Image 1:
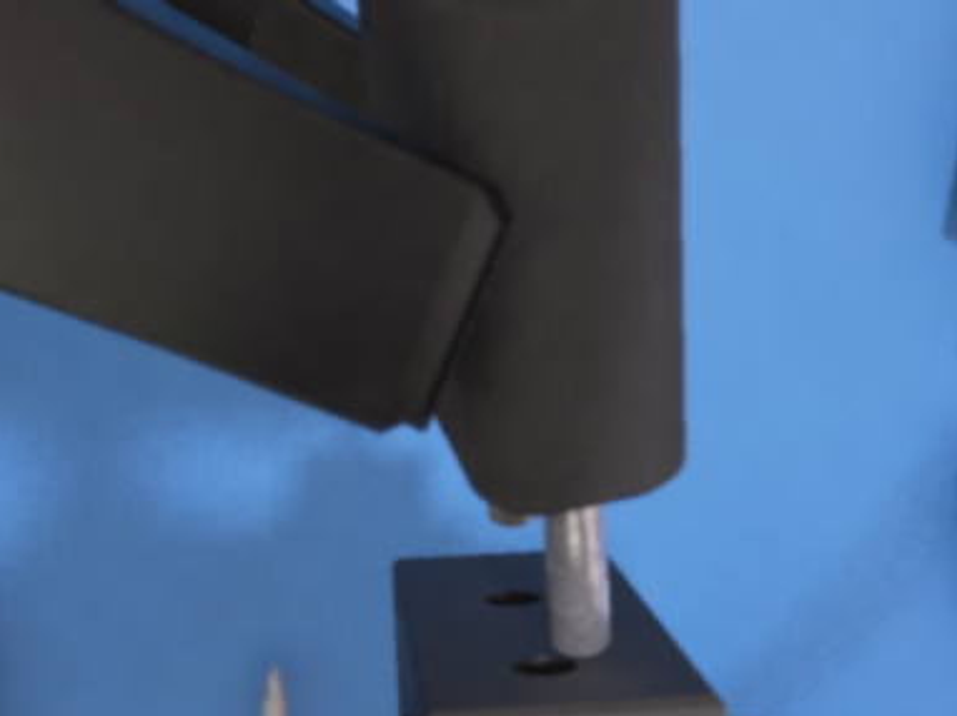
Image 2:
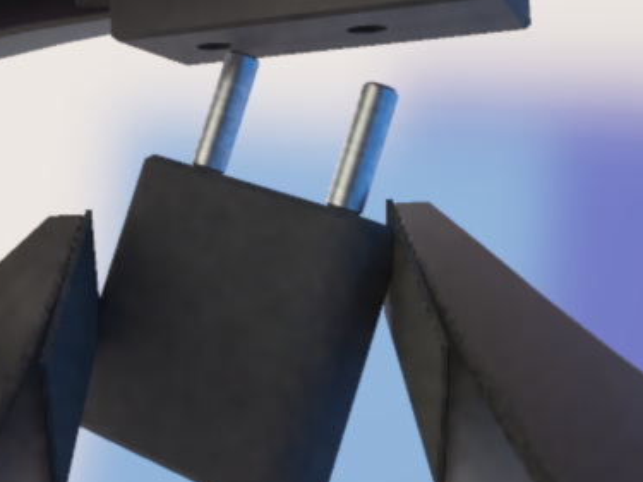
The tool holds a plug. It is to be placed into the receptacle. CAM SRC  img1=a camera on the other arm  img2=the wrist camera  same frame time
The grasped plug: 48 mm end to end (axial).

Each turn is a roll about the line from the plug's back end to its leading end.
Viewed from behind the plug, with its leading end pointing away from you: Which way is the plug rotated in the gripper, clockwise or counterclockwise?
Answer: counterclockwise

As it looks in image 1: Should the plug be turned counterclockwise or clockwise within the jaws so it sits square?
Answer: clockwise

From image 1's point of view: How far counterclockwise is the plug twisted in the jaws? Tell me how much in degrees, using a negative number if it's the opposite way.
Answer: 30

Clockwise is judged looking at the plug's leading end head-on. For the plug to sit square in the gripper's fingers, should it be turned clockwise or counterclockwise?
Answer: counterclockwise
